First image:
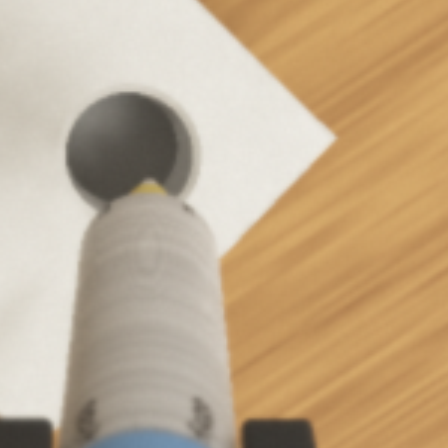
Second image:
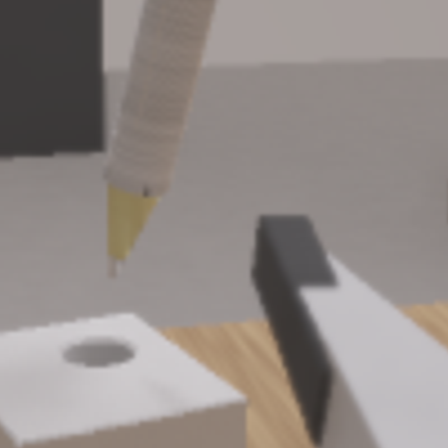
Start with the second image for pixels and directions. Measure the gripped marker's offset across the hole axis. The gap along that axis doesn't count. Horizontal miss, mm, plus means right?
3.7 mm
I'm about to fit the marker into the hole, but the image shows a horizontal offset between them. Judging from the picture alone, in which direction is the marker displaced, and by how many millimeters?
Right, 3.7 mm.
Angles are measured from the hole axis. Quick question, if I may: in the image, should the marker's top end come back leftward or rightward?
It should come back 13.1° leftward.
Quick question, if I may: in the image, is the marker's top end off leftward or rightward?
It is off 13.1° rightward.
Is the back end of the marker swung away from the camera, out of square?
No
